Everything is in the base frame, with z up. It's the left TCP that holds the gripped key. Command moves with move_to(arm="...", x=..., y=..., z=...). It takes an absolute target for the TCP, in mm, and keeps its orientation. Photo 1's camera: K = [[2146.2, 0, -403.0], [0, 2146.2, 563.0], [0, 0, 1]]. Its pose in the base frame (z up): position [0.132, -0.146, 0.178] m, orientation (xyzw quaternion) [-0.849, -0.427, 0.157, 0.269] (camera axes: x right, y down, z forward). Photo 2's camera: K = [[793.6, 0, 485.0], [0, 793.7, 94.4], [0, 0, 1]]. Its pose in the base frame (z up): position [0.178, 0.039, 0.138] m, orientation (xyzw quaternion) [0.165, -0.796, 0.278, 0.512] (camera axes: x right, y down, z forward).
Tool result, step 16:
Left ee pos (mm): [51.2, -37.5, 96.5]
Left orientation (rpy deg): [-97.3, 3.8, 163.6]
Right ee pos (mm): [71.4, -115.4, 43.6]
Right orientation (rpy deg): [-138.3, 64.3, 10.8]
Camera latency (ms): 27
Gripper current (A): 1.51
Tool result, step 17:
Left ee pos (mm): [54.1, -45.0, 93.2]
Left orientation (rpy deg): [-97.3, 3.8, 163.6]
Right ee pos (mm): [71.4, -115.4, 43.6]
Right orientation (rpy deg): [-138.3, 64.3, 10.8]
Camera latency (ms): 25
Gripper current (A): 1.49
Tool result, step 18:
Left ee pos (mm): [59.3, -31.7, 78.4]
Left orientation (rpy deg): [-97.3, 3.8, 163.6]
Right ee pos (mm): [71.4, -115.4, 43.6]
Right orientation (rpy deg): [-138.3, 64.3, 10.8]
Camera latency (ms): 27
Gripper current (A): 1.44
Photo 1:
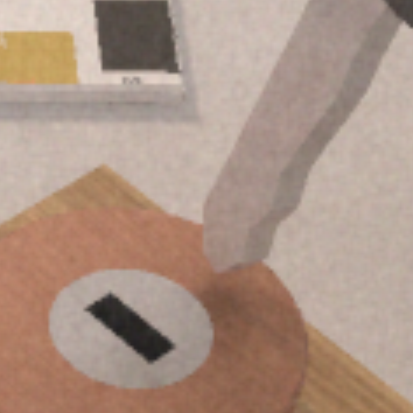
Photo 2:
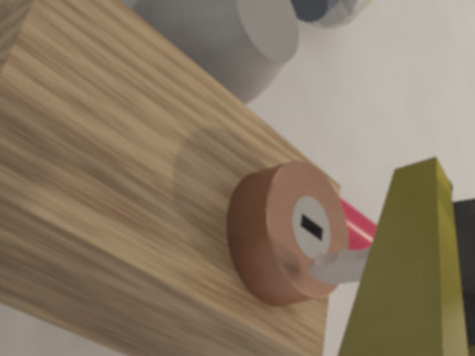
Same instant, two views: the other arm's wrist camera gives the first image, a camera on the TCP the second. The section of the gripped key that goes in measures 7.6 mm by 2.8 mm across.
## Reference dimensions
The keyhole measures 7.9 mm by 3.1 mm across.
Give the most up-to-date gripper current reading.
1.44 A
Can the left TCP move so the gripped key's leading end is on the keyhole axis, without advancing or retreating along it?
move_to(arm="left", x=58.9, y=-41.8, z=78.4)
